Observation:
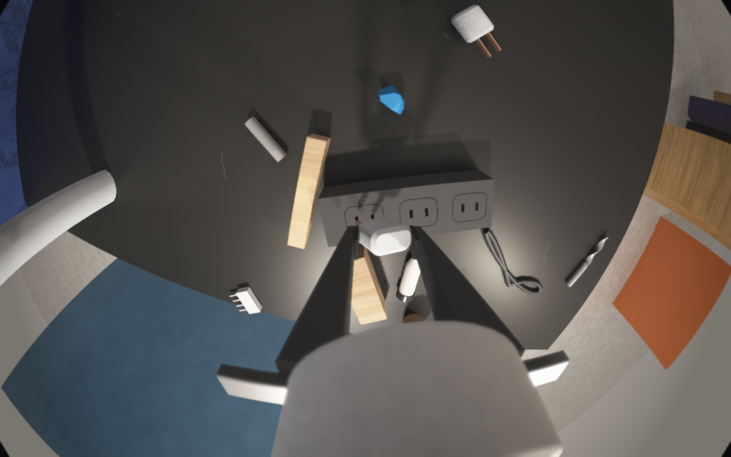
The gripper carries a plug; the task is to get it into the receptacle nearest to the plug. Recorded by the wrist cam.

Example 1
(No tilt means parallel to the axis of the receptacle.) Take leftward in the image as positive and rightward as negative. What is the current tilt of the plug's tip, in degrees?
24.0°
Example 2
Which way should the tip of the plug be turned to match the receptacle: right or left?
Right
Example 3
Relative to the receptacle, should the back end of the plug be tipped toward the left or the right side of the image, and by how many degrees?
Toward the left side, 24.0 degrees
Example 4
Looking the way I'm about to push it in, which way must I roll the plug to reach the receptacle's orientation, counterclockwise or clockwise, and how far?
Counterclockwise, 7.5°.
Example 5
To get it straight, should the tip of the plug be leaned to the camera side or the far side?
Lean it 8.3° to the camera side.
